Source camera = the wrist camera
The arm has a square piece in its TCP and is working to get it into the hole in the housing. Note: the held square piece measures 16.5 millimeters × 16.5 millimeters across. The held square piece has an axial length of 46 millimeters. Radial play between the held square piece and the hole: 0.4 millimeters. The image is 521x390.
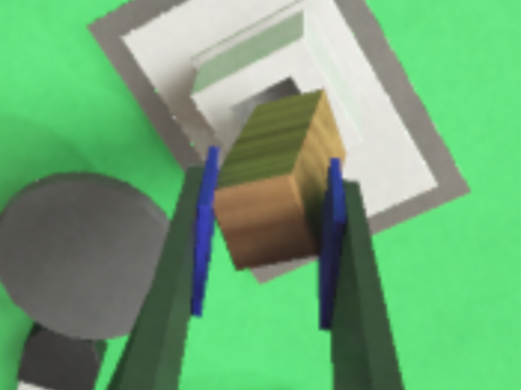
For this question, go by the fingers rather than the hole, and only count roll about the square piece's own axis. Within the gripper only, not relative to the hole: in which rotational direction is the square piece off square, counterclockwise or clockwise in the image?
Counterclockwise

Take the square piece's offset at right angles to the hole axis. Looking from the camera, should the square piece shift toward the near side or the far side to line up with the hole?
Far side

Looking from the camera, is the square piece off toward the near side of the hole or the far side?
Near side

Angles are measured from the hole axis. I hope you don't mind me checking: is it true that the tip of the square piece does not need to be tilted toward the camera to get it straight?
No

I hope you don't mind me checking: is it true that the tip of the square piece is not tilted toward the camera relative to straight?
Yes

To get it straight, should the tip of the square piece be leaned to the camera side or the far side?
Lean it 2.7° to the camera side.

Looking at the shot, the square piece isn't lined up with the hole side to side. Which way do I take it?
Left

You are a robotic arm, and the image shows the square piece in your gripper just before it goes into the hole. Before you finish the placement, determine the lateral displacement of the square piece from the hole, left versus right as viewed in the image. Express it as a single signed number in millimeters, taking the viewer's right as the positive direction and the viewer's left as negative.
+5.7 mm

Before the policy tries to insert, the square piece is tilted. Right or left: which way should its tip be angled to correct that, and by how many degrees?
Left, 8.6 degrees

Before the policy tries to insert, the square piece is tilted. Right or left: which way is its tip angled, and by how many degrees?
Right, 8.6 degrees

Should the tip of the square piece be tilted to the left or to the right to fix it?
The tip should be tilted to the left.

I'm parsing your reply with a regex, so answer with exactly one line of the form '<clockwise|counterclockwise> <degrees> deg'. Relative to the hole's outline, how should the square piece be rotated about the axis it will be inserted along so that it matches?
counterclockwise 10.5 deg

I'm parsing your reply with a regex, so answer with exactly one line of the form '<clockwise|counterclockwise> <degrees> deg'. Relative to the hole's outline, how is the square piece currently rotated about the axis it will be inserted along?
clockwise 10.5 deg
